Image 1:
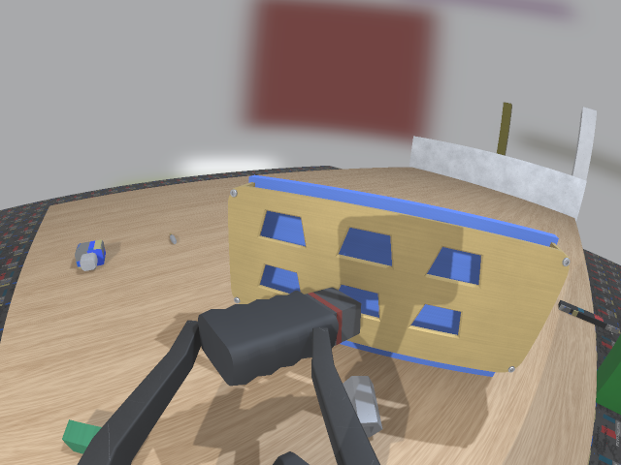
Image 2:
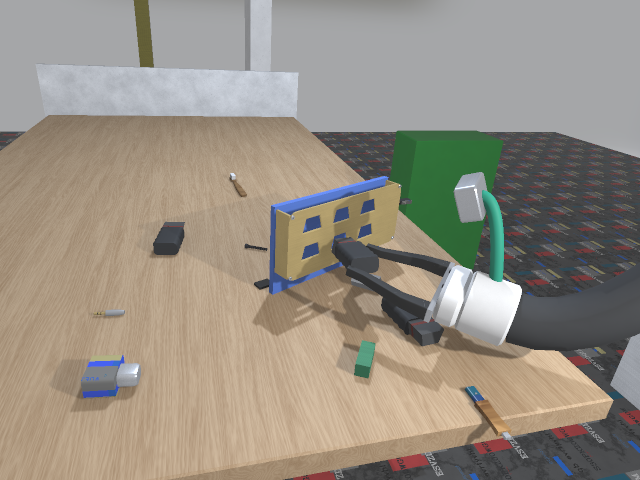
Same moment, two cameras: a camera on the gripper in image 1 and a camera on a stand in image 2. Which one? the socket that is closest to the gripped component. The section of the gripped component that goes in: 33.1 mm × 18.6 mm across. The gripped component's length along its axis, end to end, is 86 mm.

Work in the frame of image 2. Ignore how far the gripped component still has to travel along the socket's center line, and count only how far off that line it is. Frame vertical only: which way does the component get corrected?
Toward the top

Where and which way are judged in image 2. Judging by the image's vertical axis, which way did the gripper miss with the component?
Down

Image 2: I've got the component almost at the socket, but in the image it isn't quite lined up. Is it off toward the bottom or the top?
bottom

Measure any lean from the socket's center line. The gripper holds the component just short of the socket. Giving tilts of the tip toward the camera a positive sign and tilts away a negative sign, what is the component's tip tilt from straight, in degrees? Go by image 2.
-28°

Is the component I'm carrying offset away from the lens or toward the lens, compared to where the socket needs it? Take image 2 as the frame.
It's offset toward the lens.

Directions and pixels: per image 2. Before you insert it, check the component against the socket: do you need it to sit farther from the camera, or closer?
Farther
